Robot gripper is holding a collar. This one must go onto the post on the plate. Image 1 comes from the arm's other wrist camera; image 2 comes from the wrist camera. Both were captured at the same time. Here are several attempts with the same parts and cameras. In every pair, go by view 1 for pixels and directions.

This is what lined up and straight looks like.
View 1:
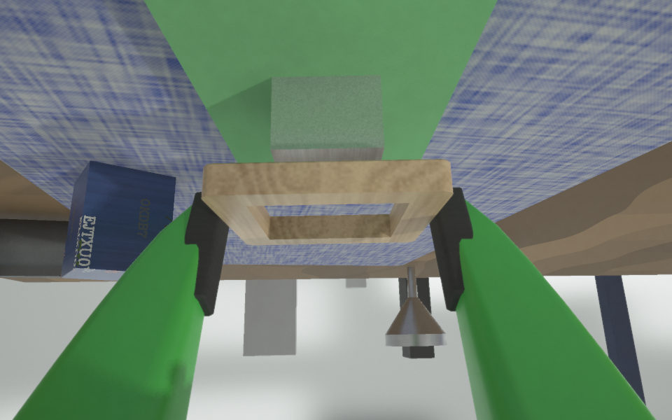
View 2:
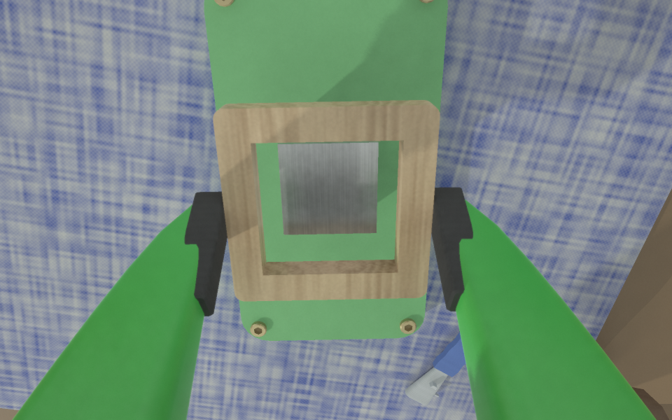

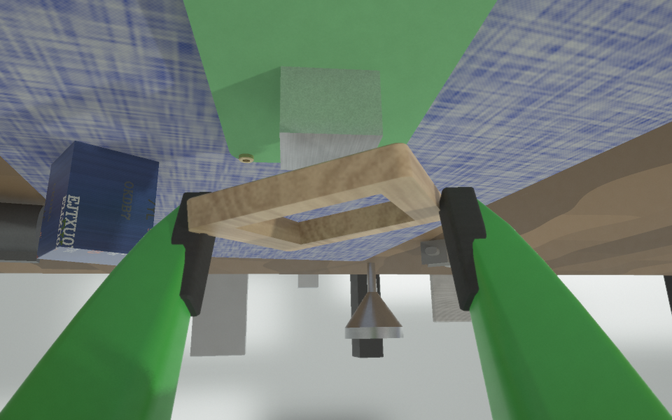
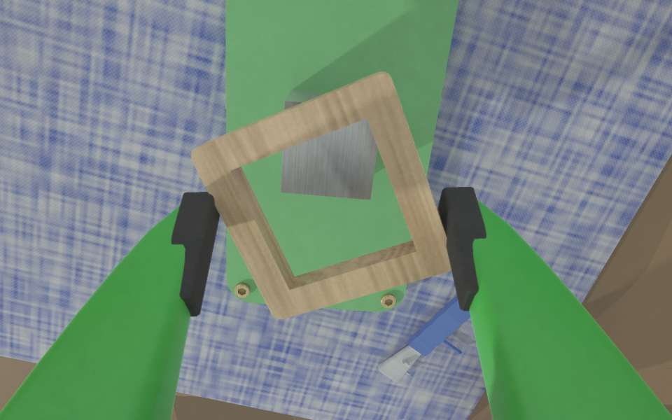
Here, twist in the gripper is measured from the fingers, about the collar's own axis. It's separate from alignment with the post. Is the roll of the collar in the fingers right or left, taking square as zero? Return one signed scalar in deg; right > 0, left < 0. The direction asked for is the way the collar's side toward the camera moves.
-21
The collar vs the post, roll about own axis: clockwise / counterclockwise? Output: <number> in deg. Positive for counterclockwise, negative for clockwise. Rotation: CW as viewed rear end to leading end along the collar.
28
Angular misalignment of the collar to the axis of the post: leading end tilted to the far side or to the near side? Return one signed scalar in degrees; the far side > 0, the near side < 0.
-1
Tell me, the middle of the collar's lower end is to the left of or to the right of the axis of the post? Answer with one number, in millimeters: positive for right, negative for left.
0.4
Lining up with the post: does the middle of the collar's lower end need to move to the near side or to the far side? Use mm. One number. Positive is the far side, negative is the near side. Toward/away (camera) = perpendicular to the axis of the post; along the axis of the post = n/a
7.8
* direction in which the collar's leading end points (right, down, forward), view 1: [-0.14, -0.96, 0.24]
